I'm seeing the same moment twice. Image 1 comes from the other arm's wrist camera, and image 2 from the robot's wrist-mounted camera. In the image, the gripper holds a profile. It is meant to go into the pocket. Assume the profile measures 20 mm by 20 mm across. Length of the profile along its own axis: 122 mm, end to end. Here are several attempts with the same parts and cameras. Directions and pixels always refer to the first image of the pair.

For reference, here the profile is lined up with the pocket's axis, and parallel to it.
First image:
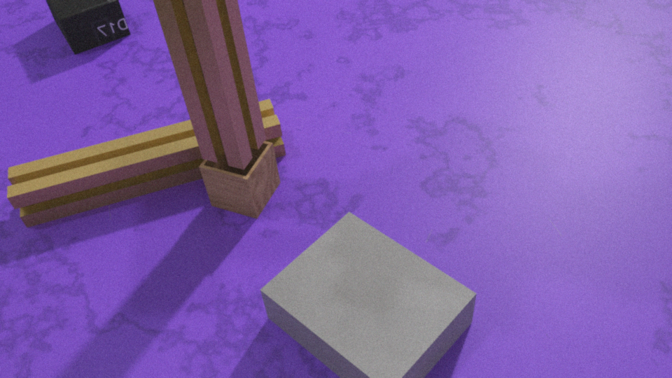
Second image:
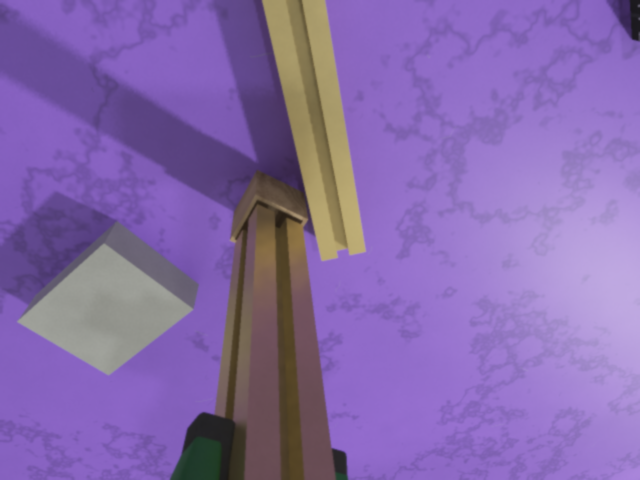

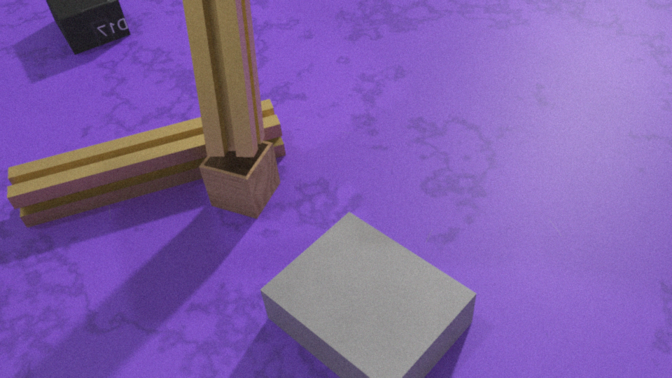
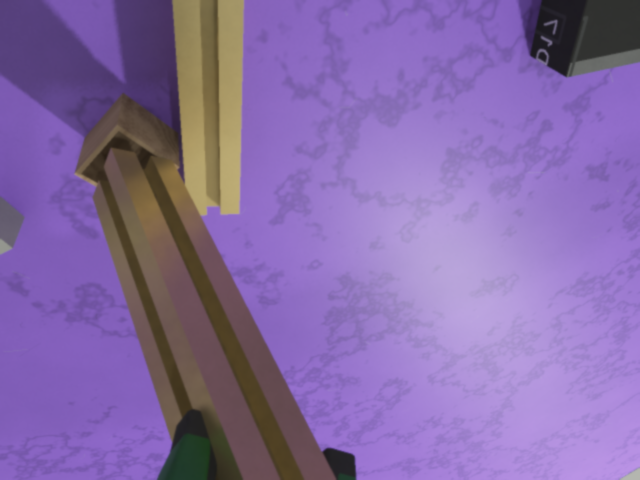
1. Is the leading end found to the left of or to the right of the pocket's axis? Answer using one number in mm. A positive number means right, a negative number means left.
1.1
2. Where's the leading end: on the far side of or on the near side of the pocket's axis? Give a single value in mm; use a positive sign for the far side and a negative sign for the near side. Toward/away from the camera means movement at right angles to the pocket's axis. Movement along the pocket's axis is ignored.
1.6
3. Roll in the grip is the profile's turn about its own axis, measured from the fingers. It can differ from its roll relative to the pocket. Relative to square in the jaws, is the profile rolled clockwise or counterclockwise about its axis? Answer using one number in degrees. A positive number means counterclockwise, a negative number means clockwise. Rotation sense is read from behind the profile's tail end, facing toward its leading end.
0
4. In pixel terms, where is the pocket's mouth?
(236, 154)
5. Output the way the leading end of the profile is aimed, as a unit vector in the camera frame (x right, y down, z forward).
[0.04, 0.87, 0.49]

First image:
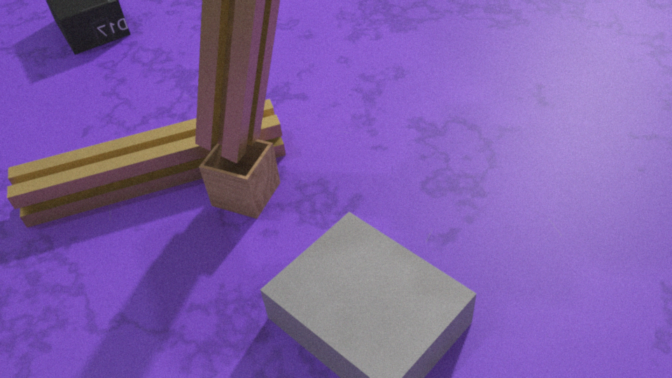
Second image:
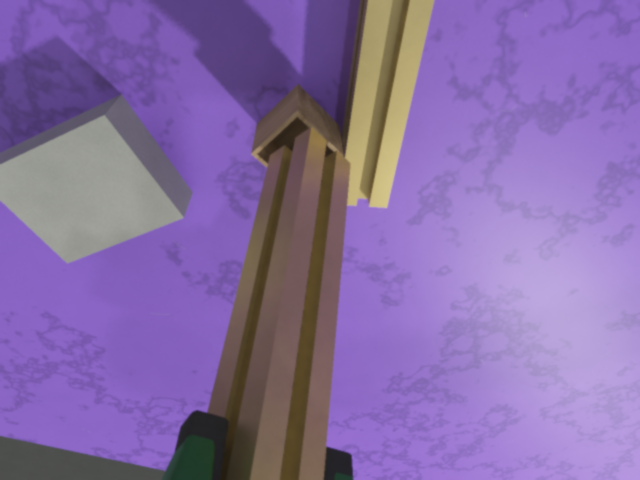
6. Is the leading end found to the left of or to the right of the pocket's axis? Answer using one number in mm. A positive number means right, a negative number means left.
-1.8
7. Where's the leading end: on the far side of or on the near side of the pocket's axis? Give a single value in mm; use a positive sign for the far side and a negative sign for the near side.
4.4
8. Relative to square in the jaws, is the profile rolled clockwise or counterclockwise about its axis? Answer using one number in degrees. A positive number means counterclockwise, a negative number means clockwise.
-17
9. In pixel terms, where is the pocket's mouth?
(236, 154)
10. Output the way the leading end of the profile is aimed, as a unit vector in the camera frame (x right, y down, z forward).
[-0.20, 0.66, 0.72]

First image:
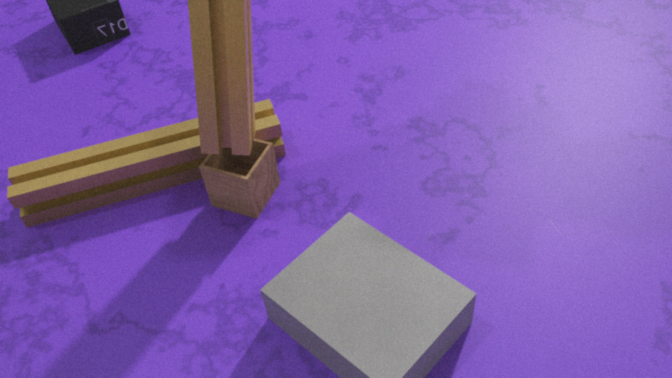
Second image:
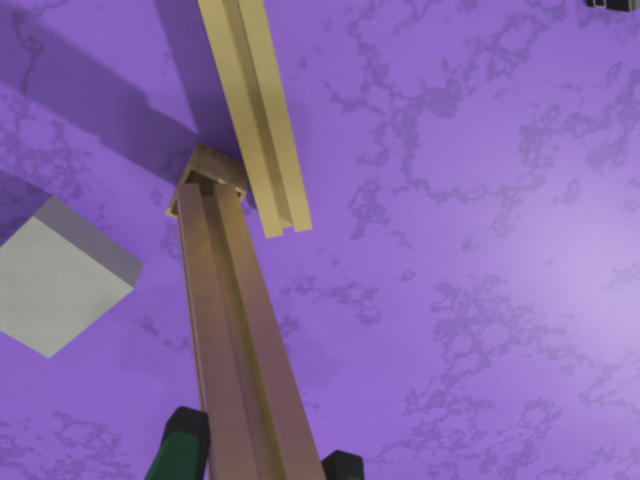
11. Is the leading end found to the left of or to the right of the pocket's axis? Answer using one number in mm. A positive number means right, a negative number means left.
-1.6
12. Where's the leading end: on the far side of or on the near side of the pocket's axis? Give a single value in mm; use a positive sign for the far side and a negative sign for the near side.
1.1
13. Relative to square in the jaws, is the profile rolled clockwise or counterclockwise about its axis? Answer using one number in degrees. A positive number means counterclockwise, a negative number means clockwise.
22
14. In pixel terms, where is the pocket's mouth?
(236, 154)
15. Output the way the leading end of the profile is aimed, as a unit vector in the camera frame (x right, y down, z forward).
[-0.04, 0.83, 0.55]

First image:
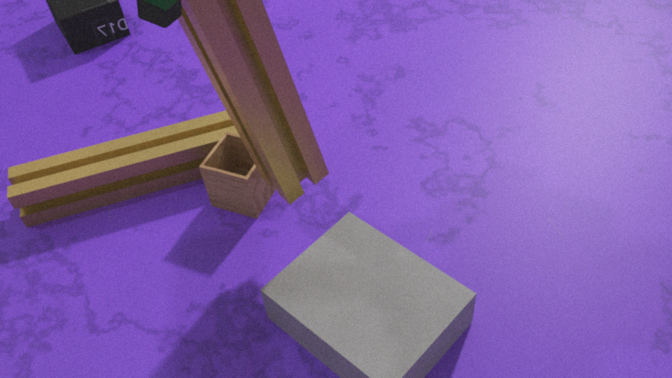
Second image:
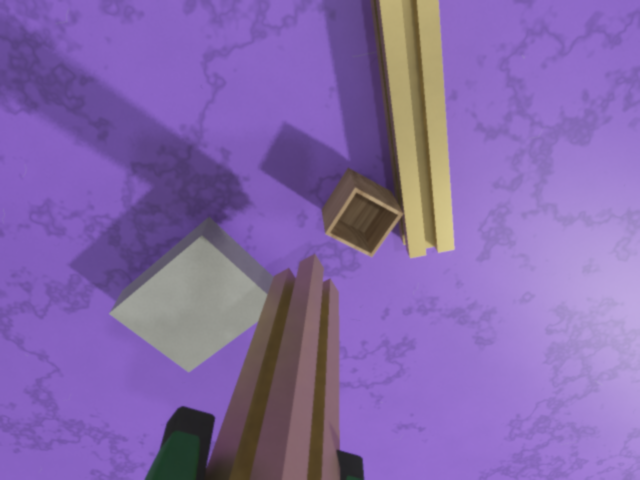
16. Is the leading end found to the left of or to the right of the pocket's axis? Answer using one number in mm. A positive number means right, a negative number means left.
21.8
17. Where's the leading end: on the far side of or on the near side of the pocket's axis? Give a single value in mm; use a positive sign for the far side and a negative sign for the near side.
-26.3
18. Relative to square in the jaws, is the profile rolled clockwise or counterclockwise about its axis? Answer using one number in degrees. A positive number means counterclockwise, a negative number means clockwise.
-30
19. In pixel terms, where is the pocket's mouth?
(236, 154)
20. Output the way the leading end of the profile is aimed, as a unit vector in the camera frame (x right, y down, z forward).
[0.22, 0.58, 0.78]

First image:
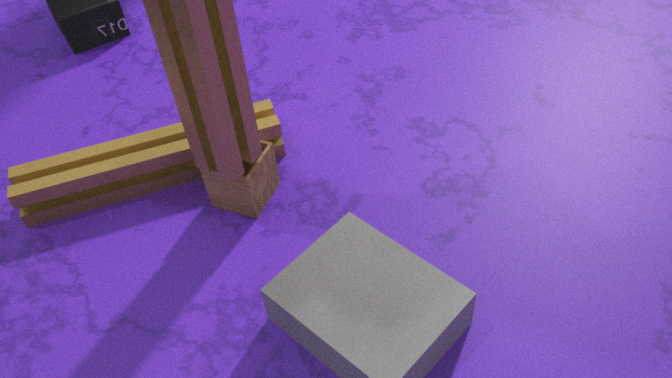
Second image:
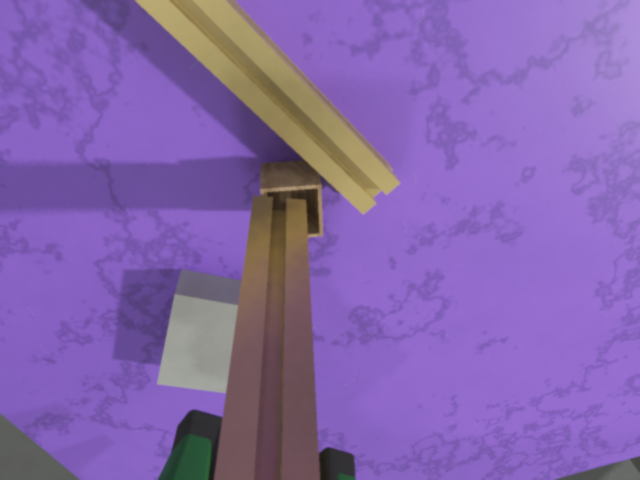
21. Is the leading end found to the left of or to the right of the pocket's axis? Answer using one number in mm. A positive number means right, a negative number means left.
-3.3
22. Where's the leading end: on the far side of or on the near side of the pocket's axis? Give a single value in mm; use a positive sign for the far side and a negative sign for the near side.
-5.1
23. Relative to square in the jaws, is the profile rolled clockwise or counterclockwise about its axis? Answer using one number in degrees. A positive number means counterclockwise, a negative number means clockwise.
24
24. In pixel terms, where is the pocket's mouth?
(236, 154)
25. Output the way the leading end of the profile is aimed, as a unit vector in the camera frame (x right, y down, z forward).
[0.04, 0.64, 0.77]
